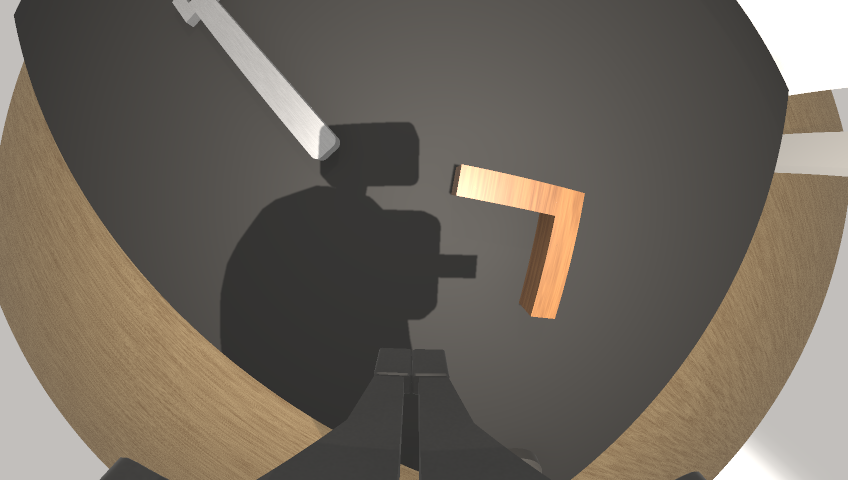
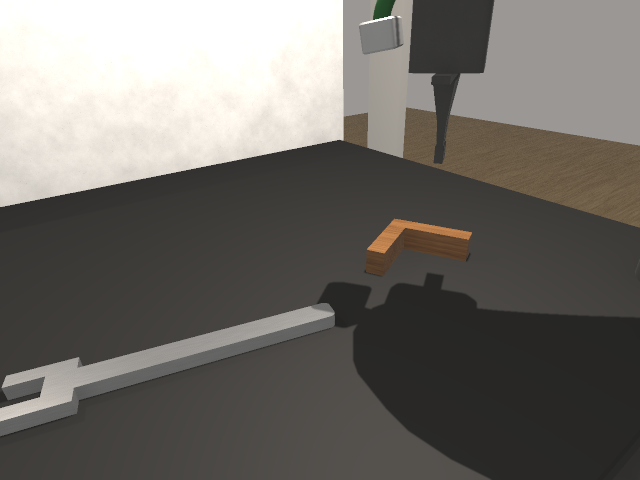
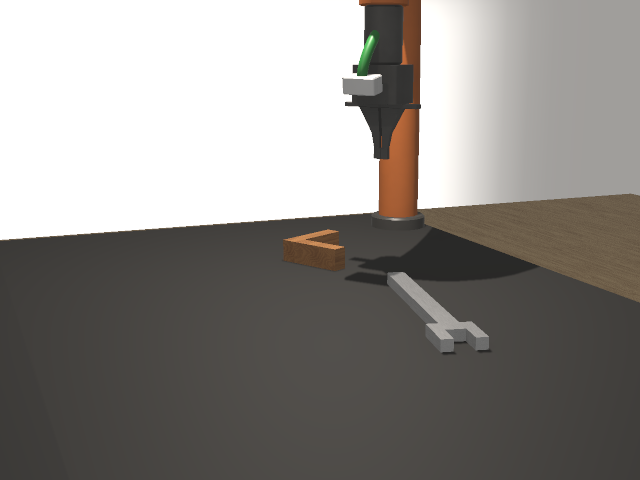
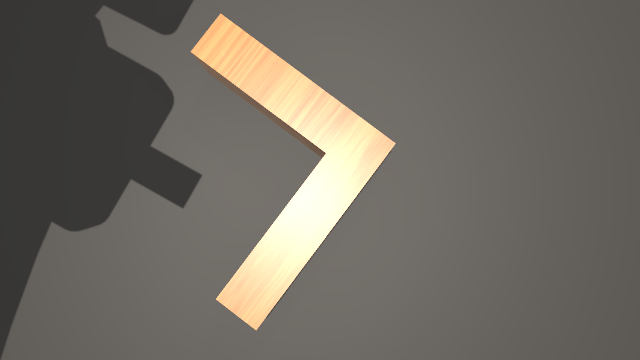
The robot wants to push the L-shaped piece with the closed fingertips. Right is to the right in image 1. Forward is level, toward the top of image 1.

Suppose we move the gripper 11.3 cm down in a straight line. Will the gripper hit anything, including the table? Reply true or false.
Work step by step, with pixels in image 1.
Path of the gripper's tip: (412, 358) to (414, 270)
Height above the table: 14.7 cm to 3.4 cm
Nothing is in the way.
Answer: false
